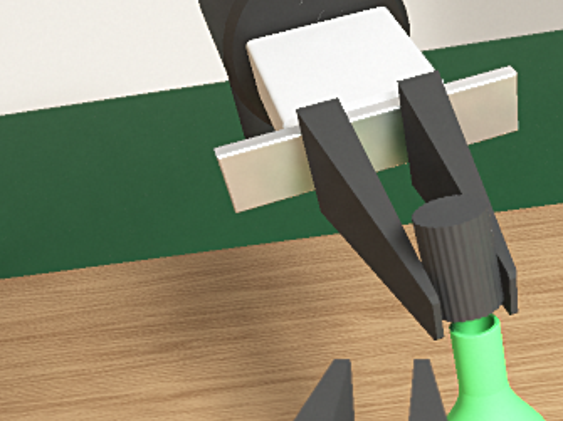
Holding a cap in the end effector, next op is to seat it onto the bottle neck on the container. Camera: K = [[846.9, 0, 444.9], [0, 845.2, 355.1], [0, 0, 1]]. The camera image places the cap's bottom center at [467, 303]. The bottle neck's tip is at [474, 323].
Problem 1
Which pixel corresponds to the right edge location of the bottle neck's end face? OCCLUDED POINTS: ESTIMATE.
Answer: [499, 319]
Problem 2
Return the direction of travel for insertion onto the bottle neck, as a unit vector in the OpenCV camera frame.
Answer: [0.15, 0.84, 0.52]
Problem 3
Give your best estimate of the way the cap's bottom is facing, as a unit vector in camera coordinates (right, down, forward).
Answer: [0.18, 0.83, 0.53]
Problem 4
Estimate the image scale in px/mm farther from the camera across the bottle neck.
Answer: 1.8
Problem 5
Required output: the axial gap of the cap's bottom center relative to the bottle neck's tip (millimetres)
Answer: 7 mm
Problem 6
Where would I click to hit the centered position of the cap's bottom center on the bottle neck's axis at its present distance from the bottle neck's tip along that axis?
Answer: [470, 299]
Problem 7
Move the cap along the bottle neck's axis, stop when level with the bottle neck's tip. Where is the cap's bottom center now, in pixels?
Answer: [471, 327]
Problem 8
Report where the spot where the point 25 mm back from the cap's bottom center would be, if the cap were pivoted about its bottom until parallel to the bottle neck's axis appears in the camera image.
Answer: [454, 216]
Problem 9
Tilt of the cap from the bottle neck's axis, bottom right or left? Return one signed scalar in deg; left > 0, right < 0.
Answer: -2
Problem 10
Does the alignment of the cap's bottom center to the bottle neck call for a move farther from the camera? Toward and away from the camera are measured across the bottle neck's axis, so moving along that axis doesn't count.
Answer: yes
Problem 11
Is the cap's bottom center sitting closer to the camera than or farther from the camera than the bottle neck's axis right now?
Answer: closer
